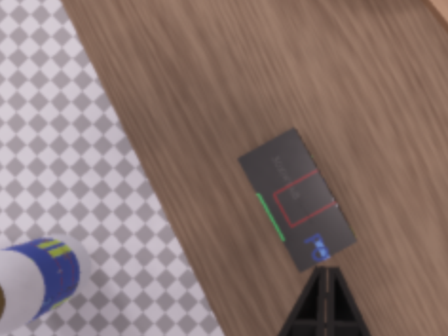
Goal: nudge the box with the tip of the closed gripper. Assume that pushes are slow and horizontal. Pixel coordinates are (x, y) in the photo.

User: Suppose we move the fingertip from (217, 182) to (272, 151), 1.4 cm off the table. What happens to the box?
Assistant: It slides, and turns clockwise by about 25° (seen from above).
